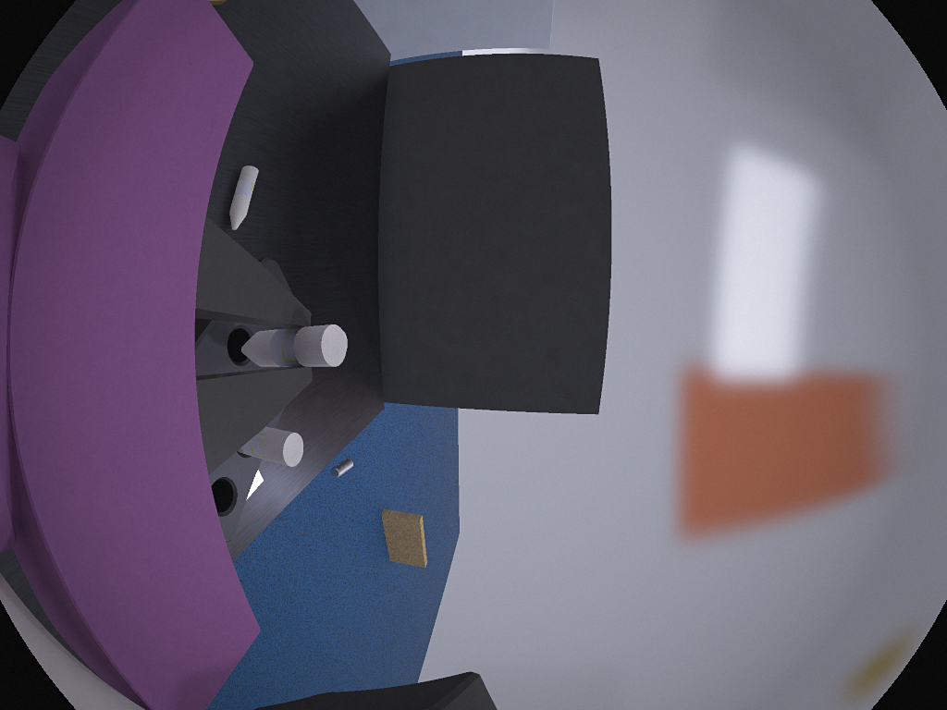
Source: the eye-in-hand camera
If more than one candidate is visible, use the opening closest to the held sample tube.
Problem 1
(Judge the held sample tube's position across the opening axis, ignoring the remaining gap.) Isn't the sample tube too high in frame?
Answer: No

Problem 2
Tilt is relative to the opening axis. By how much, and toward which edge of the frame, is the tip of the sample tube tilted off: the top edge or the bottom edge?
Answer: 3° toward the bottom edge

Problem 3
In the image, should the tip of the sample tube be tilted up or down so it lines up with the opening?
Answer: up

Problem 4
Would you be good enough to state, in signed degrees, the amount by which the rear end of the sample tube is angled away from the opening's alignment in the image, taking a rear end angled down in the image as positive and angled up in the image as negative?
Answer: -3°

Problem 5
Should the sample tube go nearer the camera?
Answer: No

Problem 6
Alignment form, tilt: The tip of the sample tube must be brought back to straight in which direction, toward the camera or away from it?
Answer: The tip must be brought back 6° toward the camera.
